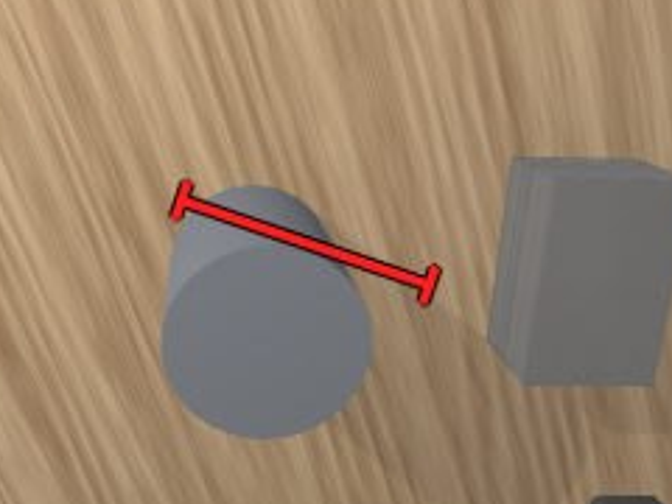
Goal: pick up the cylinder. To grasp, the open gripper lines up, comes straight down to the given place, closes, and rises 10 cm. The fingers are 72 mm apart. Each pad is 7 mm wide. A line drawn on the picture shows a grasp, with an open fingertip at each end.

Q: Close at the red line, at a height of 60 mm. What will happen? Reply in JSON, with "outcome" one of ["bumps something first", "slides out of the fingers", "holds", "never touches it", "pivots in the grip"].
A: {"outcome": "slides out of the fingers"}
